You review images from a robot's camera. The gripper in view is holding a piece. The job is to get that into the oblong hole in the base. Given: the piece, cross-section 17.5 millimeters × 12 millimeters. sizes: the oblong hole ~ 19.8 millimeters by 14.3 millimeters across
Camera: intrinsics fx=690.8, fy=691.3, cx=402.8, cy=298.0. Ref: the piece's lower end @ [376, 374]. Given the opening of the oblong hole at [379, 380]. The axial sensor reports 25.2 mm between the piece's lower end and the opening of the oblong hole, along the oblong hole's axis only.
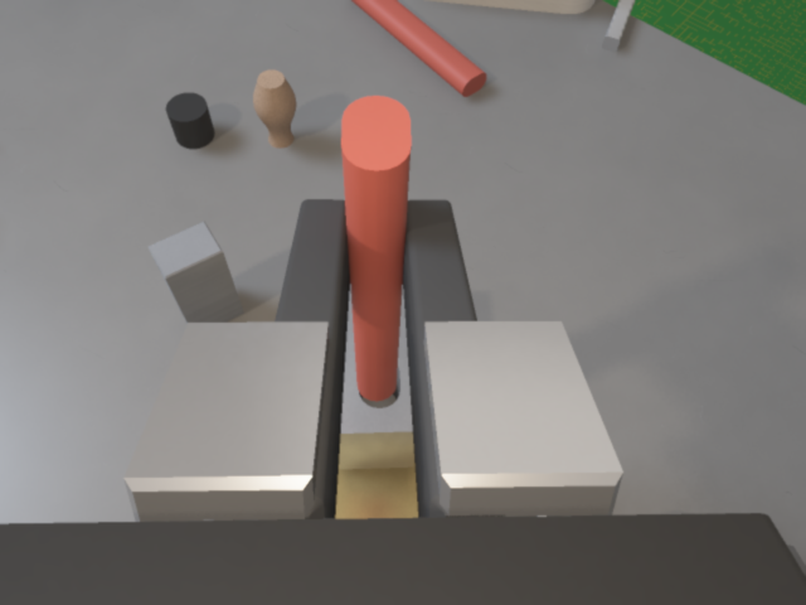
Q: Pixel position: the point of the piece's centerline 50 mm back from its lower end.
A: [376, 288]
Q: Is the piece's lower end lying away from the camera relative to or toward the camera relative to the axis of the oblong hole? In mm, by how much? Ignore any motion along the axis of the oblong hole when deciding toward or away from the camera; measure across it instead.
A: toward, 8.7 mm
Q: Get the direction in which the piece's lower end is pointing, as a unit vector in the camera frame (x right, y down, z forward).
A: [-0.03, 0.50, 0.86]
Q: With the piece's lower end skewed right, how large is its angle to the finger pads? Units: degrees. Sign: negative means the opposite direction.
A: 0
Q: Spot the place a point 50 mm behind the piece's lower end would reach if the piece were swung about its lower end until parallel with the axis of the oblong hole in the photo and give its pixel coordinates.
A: [376, 288]
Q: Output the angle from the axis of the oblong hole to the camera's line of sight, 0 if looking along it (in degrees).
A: 23°
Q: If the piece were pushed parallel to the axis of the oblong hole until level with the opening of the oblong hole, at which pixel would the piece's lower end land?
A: [376, 405]
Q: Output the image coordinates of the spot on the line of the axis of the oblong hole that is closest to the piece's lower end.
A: [379, 348]
